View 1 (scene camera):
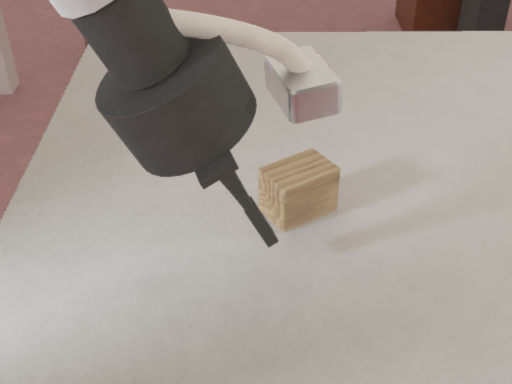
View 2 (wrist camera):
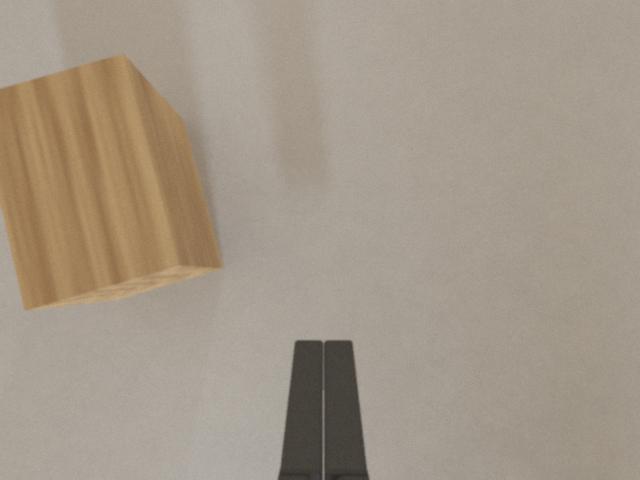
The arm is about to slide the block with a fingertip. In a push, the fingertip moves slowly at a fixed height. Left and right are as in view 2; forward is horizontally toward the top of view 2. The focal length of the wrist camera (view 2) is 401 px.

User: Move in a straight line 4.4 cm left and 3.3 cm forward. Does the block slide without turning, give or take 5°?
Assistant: Yes.

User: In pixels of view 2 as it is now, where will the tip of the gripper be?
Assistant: [161, 231]

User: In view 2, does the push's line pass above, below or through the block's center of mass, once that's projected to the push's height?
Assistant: Through it
